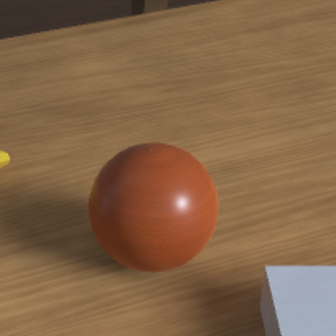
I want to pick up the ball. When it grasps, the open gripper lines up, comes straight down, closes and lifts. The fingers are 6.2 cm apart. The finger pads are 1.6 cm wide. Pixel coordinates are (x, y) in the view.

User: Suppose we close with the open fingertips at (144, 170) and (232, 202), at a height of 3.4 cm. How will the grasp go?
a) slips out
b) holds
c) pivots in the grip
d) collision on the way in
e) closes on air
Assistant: a
